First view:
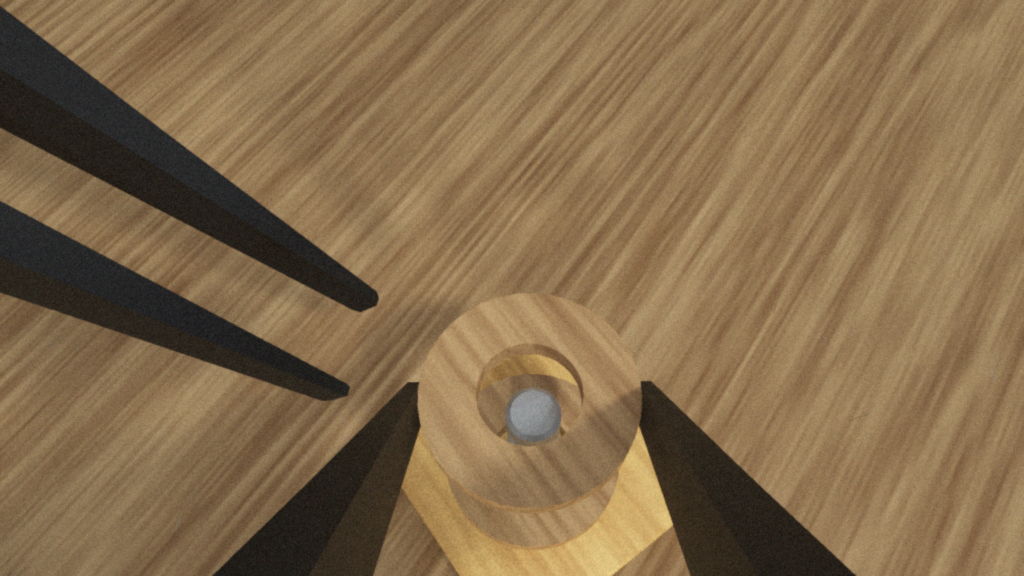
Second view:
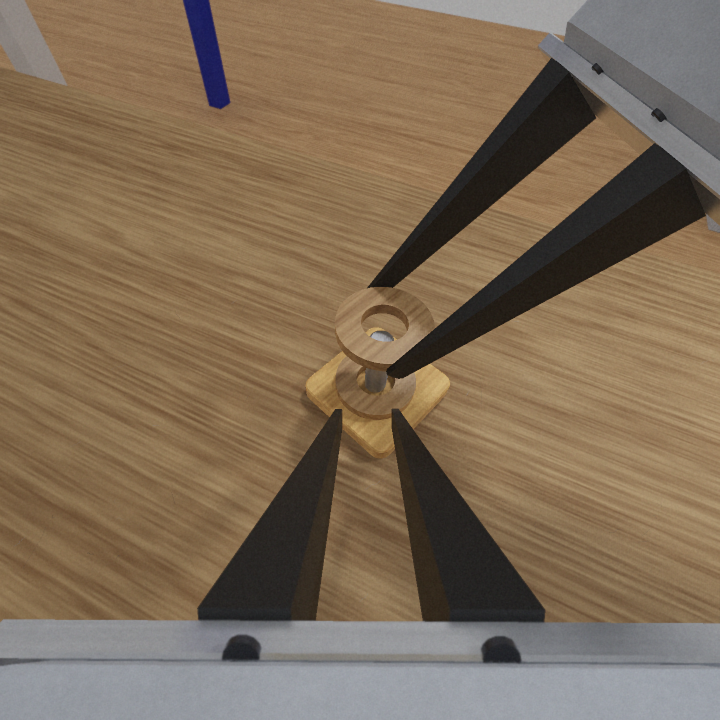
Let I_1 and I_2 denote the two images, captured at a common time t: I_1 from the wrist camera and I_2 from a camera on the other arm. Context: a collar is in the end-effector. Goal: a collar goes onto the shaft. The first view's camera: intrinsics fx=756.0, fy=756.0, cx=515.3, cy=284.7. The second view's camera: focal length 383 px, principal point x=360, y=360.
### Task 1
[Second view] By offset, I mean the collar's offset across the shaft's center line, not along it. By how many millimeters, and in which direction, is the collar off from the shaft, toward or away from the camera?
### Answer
1 mm toward the camera
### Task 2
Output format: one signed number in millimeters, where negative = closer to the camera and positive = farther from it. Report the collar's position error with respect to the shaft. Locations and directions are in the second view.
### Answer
-1
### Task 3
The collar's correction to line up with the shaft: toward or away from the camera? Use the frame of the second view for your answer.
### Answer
Away
